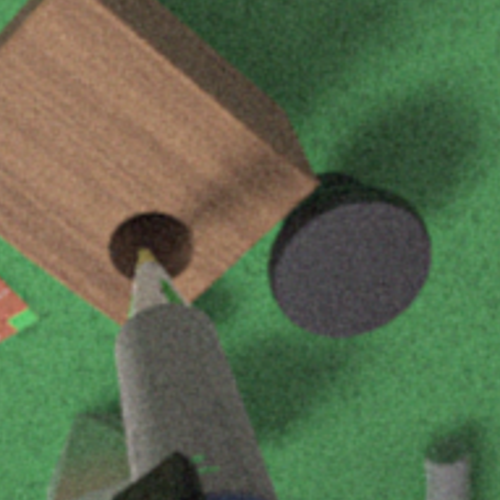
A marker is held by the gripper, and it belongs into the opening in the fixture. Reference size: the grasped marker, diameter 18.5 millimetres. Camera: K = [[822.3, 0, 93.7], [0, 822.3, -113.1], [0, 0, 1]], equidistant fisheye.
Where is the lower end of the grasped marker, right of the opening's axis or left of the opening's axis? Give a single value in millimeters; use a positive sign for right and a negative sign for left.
-2
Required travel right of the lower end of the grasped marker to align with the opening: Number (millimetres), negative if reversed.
2
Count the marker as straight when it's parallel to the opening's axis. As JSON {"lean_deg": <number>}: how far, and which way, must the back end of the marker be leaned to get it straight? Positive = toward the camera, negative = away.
{"lean_deg": -5}
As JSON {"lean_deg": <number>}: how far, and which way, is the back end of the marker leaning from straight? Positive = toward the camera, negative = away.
{"lean_deg": 5}
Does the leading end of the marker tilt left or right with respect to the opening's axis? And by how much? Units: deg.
Left, 5°
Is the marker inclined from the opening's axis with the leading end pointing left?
Yes
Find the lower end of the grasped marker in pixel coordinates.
(144, 253)
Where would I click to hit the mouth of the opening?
(151, 248)
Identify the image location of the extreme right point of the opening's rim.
(195, 247)
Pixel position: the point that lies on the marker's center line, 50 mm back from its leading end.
(173, 373)
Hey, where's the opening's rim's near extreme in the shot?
(150, 211)
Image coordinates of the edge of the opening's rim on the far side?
(152, 284)
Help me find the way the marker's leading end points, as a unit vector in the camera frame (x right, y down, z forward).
[-0.04, 0.00, 1.00]
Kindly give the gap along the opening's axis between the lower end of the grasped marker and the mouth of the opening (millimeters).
3 mm
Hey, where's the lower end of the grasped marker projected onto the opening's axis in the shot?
(151, 255)
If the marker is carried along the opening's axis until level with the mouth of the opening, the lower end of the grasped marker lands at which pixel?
(144, 246)
